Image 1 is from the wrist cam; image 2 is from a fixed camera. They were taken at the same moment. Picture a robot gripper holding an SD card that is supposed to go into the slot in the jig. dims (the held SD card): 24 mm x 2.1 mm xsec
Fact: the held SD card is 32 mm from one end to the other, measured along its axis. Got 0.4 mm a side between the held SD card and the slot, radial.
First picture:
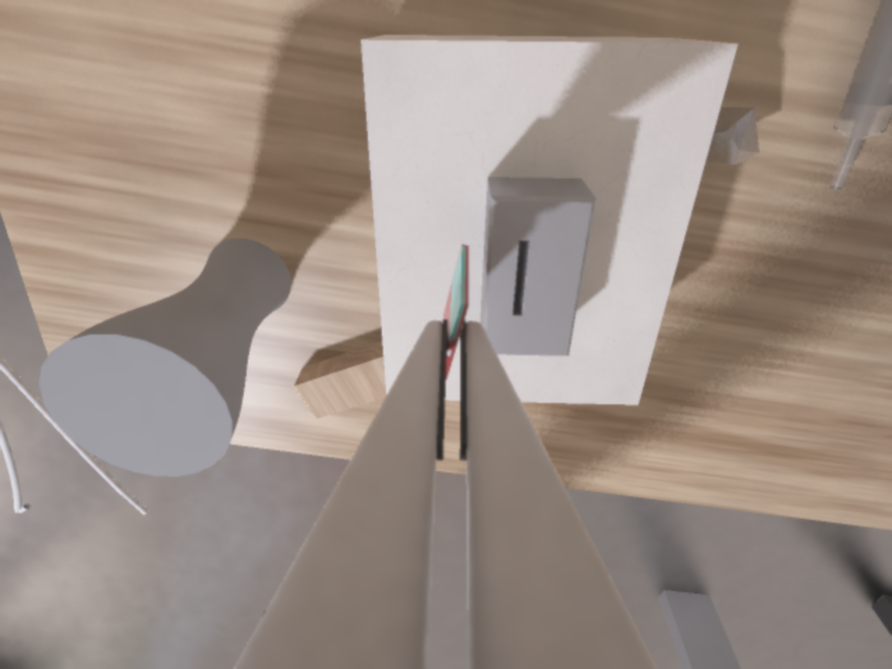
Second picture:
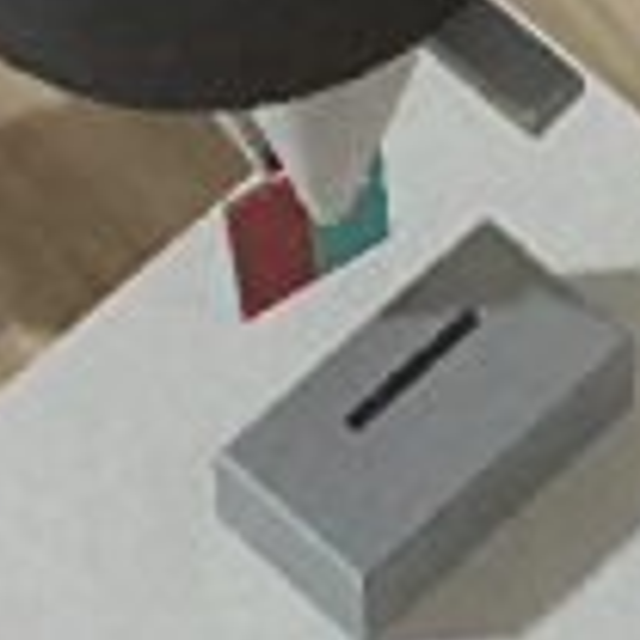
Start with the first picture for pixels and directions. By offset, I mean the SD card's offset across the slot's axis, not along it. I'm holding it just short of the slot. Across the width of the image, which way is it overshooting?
To the left.
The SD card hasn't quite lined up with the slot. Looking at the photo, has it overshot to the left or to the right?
It has overshot to the left.
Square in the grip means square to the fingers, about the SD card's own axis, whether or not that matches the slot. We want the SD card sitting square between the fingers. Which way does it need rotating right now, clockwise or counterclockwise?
It needs rotating counterclockwise, by 12°.
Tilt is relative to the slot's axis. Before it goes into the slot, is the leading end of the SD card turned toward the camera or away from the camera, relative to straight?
toward
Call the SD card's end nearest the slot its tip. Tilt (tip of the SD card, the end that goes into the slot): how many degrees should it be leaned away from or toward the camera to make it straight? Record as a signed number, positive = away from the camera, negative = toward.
3°
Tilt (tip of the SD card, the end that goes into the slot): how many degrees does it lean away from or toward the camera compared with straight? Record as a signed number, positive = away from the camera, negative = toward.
-3°
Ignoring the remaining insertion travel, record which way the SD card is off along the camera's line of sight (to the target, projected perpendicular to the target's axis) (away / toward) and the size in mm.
Toward, 2.9 mm
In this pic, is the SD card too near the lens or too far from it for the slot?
Too near
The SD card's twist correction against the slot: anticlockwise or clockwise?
The twist correction is anticlockwise.
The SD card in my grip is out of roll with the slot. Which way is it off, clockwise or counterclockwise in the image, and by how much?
Clockwise, by 12°.
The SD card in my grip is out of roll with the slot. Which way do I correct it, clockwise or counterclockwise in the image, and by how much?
Counterclockwise, by 12°.
